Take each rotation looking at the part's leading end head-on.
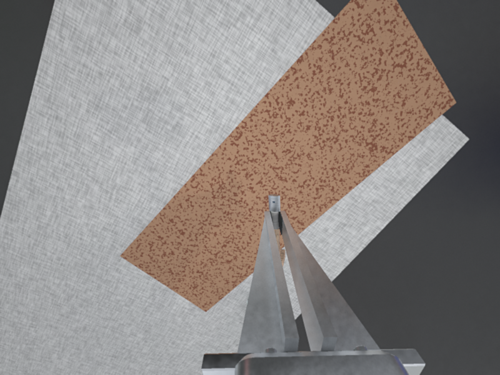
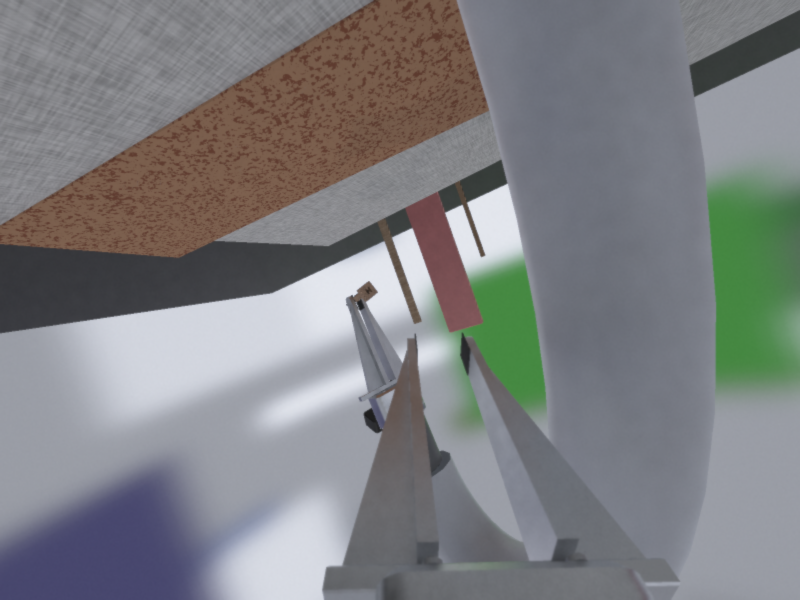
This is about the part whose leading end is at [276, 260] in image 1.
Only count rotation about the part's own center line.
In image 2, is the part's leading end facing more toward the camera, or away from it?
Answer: Toward

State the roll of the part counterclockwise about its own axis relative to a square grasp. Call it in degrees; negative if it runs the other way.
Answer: 19
